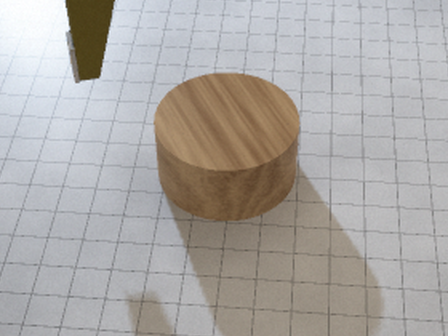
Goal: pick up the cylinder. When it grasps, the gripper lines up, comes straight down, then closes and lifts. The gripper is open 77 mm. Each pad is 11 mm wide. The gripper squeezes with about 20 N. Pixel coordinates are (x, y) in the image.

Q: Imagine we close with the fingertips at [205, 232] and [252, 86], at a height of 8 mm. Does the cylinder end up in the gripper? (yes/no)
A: yes
